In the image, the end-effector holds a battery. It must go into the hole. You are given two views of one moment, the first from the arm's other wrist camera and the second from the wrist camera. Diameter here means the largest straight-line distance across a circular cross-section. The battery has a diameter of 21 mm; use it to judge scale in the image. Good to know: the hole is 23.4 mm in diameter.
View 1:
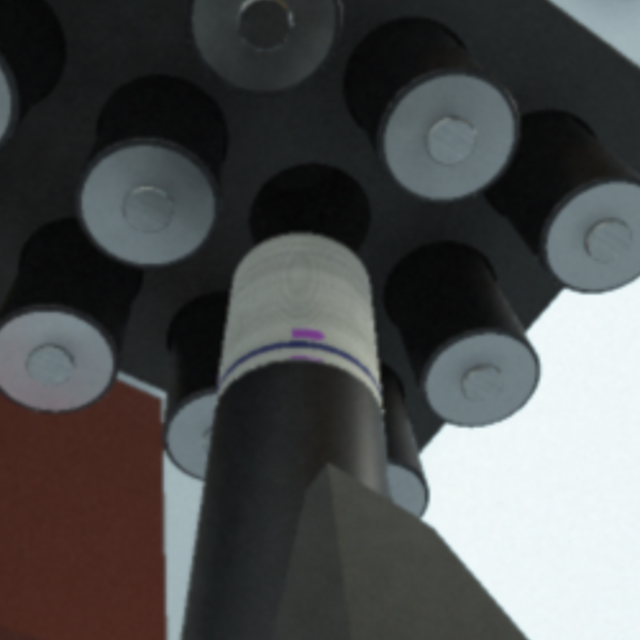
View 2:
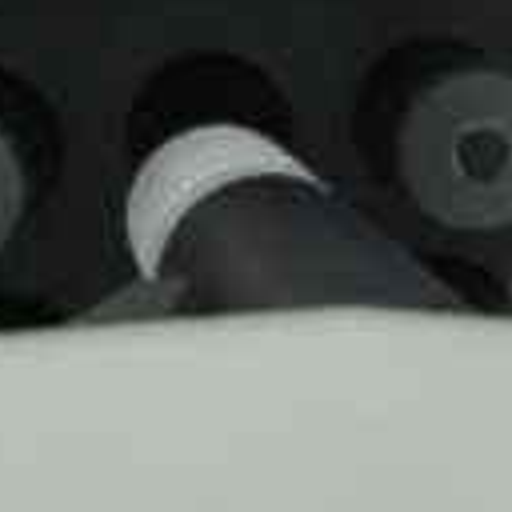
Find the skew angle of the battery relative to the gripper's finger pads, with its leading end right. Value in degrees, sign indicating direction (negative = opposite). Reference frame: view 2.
-15
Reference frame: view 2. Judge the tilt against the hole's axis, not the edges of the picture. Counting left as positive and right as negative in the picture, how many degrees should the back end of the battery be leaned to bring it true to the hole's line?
8°
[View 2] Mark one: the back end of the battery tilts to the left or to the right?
right
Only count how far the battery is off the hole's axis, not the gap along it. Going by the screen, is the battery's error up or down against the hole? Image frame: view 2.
The error is down on the screen.
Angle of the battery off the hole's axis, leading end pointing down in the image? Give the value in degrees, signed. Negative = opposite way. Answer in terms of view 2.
-1
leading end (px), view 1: (301, 290)
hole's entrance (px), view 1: (310, 219)
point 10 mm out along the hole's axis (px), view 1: (315, 244)
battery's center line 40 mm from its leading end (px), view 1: (296, 507)
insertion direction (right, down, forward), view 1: [-0.09, -0.43, 0.90]
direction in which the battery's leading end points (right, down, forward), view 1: [0.01, -0.51, 0.86]
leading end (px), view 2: (218, 215)
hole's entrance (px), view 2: (209, 134)
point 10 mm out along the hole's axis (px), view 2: (211, 145)
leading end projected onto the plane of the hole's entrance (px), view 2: (212, 170)
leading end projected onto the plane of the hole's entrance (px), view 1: (287, 207)
